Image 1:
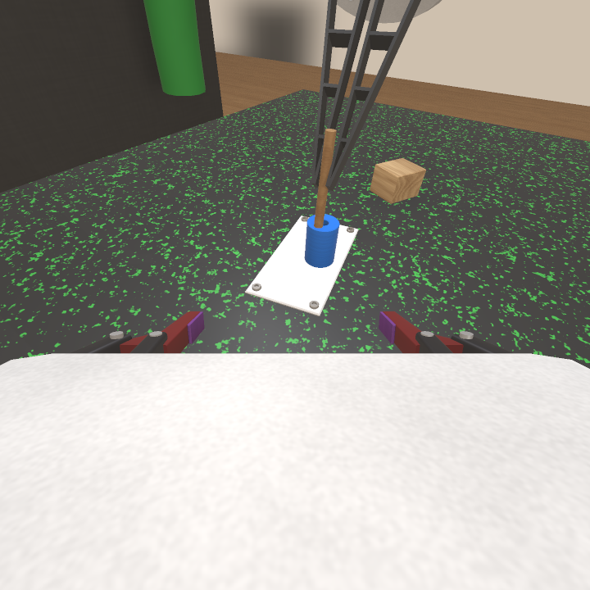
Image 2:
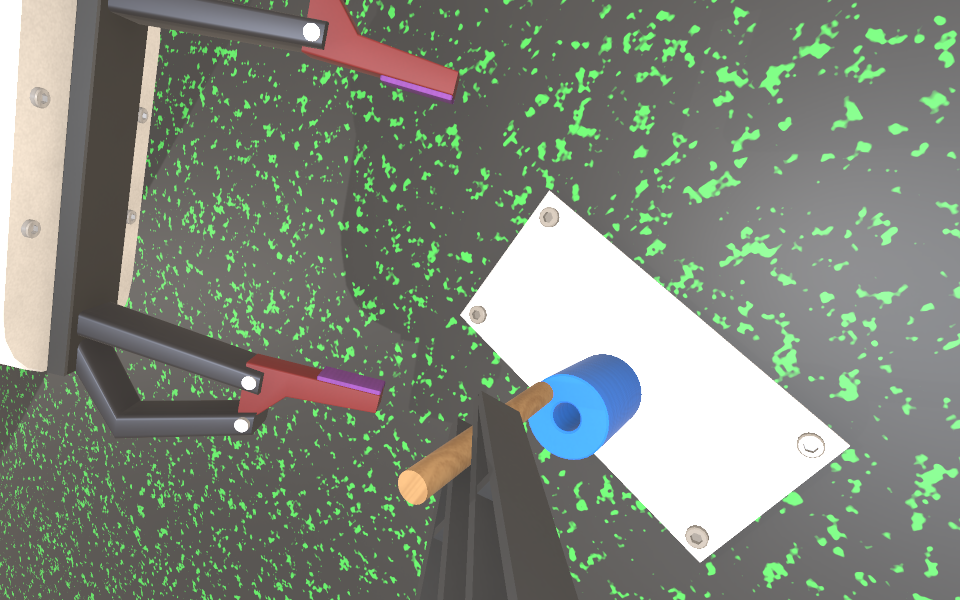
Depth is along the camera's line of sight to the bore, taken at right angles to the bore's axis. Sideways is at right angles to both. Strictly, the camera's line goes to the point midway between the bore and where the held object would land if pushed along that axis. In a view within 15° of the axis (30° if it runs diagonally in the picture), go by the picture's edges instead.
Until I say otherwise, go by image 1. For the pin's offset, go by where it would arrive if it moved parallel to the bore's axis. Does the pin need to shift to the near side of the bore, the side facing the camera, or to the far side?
far

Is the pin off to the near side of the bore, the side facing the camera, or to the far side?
near

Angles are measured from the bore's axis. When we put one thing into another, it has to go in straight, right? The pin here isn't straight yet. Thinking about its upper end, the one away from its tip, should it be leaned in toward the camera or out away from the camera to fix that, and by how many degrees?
In toward the camera, 3 degrees.

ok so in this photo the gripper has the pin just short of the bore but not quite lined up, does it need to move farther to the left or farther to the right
farther to the right

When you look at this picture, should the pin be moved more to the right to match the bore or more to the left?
right
